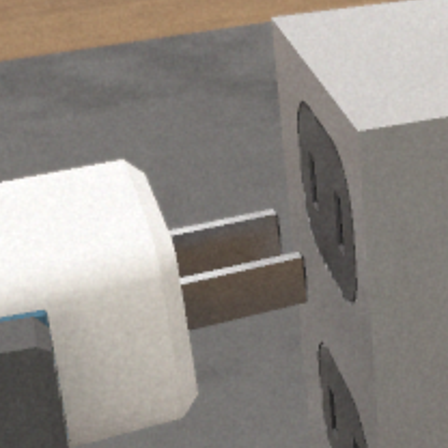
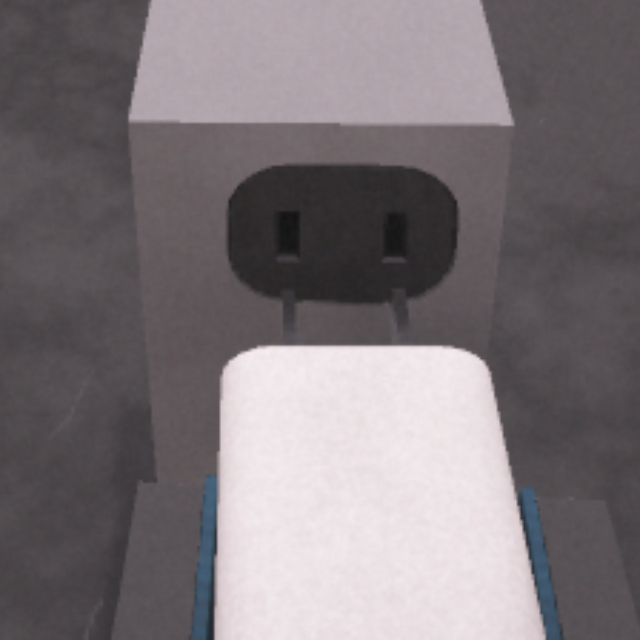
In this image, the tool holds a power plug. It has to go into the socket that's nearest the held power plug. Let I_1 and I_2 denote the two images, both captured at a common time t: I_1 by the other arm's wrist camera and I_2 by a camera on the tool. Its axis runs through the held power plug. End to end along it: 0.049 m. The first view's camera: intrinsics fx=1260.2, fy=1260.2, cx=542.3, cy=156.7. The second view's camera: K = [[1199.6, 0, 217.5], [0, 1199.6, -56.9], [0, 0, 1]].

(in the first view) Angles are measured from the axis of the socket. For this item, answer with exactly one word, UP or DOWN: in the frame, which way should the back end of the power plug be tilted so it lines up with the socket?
UP
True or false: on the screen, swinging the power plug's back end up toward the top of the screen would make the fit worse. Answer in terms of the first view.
False
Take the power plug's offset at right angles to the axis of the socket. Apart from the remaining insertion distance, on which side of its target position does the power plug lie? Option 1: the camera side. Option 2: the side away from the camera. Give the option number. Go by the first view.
2
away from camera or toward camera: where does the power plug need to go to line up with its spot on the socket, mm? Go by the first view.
toward camera, 3 mm
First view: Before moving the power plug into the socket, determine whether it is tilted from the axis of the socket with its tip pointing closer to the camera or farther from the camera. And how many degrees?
farther, 1°
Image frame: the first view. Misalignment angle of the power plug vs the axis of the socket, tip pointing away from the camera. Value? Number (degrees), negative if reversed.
1
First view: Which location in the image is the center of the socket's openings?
[325, 201]
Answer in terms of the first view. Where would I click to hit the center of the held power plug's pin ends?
[292, 253]
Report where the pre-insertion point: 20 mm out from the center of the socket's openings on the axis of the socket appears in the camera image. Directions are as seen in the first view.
[160, 230]
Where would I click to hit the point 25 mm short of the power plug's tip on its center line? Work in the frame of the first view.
[83, 300]
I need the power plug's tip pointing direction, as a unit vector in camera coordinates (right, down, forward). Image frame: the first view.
[0.91, -0.19, 0.37]
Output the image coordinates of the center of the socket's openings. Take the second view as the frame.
[341, 237]
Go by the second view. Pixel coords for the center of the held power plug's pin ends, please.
[342, 306]
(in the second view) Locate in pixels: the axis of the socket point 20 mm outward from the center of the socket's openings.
[349, 371]
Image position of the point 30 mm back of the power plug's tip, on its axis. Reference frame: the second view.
[362, 545]
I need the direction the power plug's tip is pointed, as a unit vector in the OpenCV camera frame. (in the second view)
[0.02, -0.50, 0.87]
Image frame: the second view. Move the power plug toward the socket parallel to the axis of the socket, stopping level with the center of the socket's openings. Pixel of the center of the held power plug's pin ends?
[340, 276]
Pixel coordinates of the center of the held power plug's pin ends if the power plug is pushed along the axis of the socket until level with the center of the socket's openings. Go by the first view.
[329, 246]
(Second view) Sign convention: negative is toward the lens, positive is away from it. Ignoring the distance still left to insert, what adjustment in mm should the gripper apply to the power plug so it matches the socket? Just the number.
-6
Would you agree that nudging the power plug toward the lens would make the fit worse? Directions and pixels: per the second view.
No
